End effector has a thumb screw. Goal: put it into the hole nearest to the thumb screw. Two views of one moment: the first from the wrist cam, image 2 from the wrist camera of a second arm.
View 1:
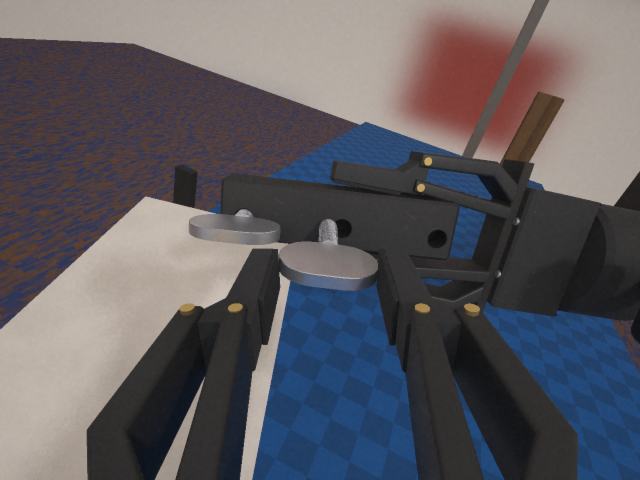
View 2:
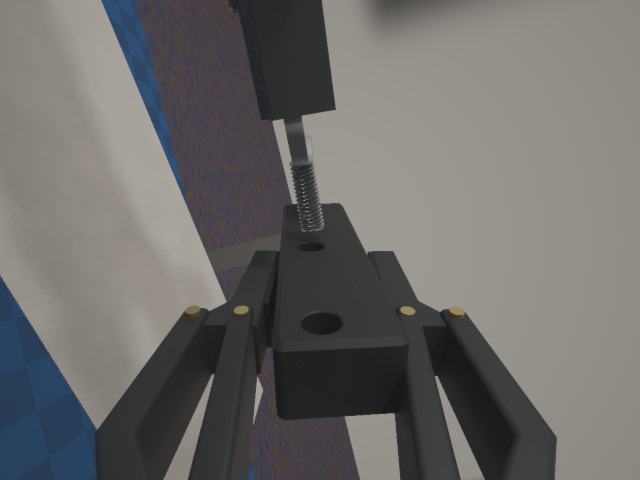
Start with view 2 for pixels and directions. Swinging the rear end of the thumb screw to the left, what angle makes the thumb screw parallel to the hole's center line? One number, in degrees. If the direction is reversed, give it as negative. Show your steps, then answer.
Tip at (313, 228)
30 mm back along its center line: (300, 156)
If it were straight, that would be at (311, 155)
The difference has a component of 11.7 px to the left
At about 2.56 px/mm, that's 11.7 / 2.56 = 4.6 mm
Its rear end leans asin(4.6 / 30) = 9° that way, so its tip points to the right
So: -9

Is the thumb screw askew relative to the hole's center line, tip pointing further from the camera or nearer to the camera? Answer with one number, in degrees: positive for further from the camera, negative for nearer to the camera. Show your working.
If it were straight, the thumb screw would be seen about 72° from end-on
It's seen about 72° from end-on
Its rear end leans 72 - 72 = 0°
So: 0

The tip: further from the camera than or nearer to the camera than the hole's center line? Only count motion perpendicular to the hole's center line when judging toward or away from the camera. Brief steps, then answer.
View 2: tip at (313, 228), hole at (311, 246)
View 1: tip at (328, 227), hole at (341, 229)
Let g be the gap along the axis, d the offset away from view 2's camera, and s the offset to the right in view 2
s ≈ 0.9 mm
In view 2 it looks 7.3 mm out along the axis: 0.93 g + 0.36 d = 7.3
In view 1 it looks -7.0 mm across the axis (right is positive): -0.9 d + 0.43 s = -7.0
Solving: g = 4.7 mm, d = 8.2 mm
So: further

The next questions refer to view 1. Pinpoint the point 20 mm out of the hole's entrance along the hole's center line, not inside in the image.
(344, 238)

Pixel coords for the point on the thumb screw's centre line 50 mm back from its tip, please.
(328, 271)

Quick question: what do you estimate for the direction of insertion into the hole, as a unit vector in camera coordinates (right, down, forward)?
[-0.01, -0.27, 0.96]

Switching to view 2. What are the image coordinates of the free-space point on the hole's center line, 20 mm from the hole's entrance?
(310, 197)

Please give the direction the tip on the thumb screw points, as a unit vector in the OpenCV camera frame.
[0.16, 0.93, 0.34]

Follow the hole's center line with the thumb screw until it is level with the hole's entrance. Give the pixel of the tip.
(313, 239)

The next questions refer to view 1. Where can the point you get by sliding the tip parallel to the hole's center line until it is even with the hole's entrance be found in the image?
(327, 225)

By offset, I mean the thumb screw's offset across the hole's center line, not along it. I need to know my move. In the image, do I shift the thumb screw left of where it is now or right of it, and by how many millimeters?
Right of it, 7.9 mm
